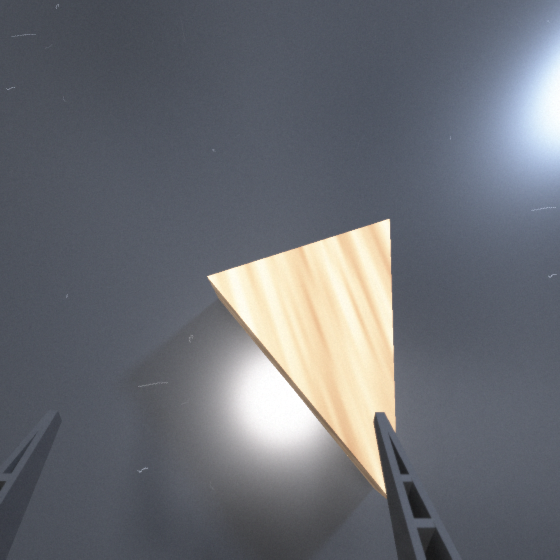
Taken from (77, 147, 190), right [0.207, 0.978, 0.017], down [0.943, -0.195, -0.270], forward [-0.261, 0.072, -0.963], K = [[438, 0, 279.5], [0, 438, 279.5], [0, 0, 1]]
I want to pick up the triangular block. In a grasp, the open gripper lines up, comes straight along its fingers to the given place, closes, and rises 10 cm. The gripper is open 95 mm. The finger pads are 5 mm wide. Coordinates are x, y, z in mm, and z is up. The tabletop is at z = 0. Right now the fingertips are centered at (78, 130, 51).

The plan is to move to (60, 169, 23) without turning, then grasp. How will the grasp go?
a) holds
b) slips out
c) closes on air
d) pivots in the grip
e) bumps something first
a

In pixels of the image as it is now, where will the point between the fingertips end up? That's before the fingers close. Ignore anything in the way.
(319, 344)

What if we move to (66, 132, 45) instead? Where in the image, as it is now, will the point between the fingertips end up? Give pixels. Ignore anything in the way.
(220, 377)

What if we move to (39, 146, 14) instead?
(252, 308)
